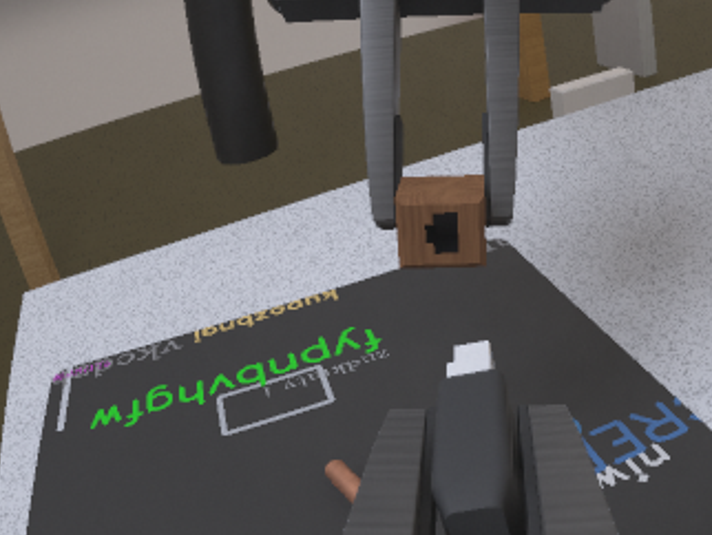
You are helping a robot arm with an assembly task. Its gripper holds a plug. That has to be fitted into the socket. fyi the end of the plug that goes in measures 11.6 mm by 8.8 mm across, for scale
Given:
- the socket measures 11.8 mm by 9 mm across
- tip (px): (477, 368)
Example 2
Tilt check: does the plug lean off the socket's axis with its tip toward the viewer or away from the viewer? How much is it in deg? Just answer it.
0 deg
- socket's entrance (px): (445, 233)
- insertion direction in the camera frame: [-0.02, -0.24, 0.97]
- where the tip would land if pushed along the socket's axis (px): (476, 248)
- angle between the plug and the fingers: 4 deg
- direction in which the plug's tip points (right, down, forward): [-0.02, -0.24, 0.97]
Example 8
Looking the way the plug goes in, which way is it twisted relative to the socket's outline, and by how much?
Counterclockwise, 10°
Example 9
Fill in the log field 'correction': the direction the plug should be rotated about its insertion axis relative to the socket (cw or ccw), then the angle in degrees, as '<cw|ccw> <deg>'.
cw 10
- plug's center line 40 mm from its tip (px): (480, 496)
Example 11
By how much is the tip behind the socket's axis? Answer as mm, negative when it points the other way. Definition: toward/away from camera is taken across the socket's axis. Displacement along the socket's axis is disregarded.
4.0
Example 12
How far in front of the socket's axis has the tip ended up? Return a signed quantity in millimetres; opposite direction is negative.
-4.0
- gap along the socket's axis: 67.3 mm
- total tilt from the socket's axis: 0 deg
